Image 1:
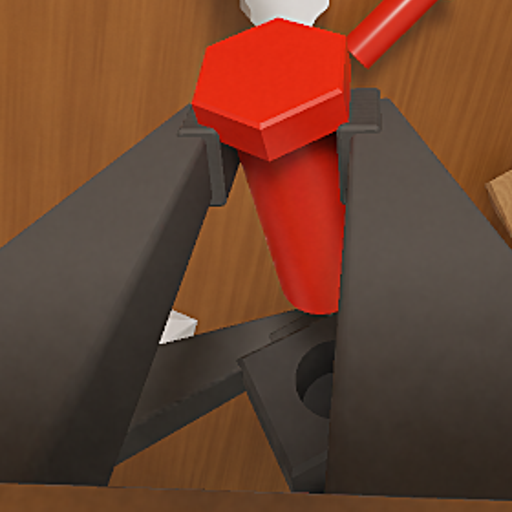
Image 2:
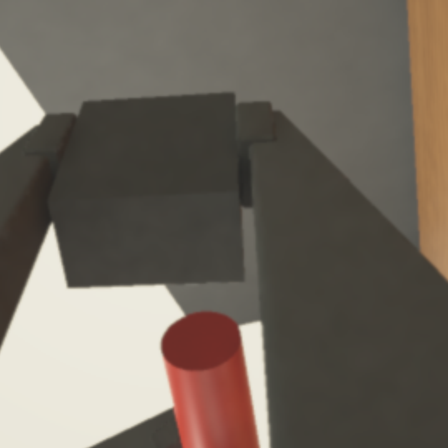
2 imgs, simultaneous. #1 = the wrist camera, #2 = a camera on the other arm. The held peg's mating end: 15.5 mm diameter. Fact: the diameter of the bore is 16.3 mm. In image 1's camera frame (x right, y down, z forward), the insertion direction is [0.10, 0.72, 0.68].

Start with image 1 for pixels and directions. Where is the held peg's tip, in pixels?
x=323, y=275
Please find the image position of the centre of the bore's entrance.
x=336, y=378
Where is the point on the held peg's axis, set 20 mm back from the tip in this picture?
x=304, y=202
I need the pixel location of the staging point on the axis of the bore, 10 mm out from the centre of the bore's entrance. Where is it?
x=332, y=353
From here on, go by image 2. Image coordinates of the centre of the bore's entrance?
x=160, y=223
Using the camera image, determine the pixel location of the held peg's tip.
x=200, y=339
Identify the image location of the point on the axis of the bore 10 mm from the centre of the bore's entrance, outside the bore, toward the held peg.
x=166, y=269
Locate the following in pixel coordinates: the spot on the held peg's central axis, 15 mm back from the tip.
x=212, y=397
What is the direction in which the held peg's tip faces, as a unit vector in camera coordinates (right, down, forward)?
[-0.16, -0.89, -0.42]
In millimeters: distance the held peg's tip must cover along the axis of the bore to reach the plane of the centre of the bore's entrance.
29.0 mm
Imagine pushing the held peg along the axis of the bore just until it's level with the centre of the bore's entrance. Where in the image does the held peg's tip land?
x=186, y=215
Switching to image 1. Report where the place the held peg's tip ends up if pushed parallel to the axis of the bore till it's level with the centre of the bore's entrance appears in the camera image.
x=334, y=355
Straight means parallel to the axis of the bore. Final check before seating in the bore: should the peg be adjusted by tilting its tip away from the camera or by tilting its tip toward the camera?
It should be adjusted by tilting its tip 3° away from the camera.
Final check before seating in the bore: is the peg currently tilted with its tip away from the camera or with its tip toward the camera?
It is tilted with its tip 3° toward the camera.
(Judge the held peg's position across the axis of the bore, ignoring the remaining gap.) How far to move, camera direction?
4.8 mm toward the camera.
